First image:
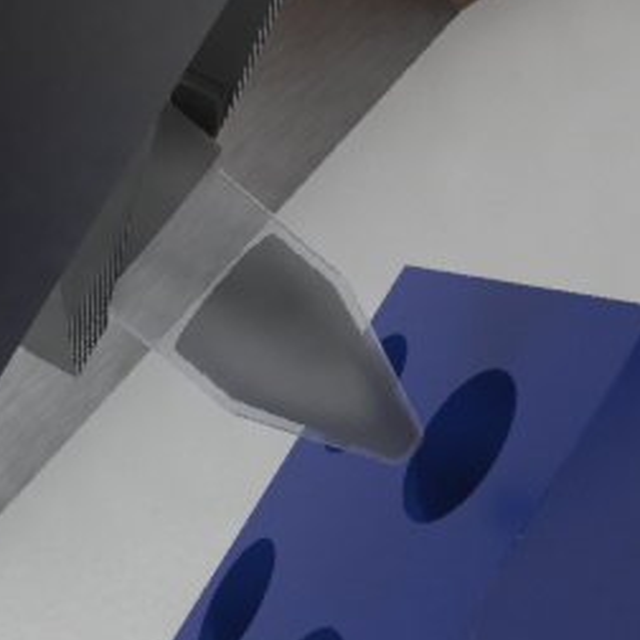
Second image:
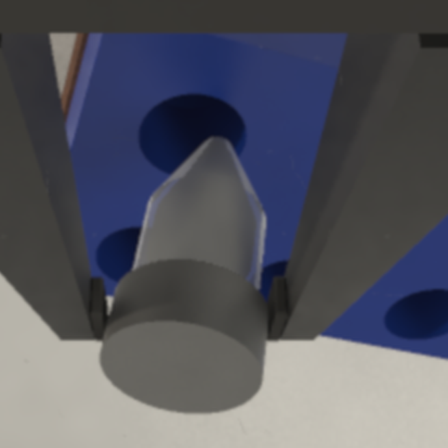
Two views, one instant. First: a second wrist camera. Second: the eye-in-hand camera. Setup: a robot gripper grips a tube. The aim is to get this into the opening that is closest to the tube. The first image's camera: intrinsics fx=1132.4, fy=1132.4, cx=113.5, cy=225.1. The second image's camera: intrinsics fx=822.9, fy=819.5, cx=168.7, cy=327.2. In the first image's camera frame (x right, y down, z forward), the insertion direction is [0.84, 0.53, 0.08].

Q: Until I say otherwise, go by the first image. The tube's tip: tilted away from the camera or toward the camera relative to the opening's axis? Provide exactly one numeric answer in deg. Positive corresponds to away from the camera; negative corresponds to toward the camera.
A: -3
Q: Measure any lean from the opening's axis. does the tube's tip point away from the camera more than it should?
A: no
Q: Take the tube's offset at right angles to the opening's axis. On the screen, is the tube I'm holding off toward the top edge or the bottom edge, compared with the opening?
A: bottom
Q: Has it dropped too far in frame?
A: Yes
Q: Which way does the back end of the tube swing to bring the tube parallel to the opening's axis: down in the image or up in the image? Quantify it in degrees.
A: Down, 8 degrees
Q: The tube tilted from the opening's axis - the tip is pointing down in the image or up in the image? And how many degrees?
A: Down, 8 degrees
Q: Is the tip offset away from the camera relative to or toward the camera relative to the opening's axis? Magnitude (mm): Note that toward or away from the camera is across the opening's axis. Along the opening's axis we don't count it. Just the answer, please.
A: Toward, 5.9 mm
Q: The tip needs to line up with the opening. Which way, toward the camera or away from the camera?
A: Away
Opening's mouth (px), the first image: (456, 444)
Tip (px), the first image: (408, 447)
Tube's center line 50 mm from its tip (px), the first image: (152, 231)
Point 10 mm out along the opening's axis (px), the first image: (403, 410)
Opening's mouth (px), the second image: (192, 138)
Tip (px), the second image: (218, 148)
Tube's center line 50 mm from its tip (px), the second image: (190, 310)
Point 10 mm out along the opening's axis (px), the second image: (193, 165)
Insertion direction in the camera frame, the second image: [0.00, -0.80, 0.59]
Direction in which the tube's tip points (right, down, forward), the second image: [0.15, -0.80, 0.59]
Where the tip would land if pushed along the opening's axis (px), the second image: (216, 124)
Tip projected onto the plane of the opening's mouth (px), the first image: (456, 477)
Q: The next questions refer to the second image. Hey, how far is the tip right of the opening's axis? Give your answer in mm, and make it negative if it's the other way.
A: 6.2
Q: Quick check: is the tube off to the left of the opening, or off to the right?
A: It's off to the right.
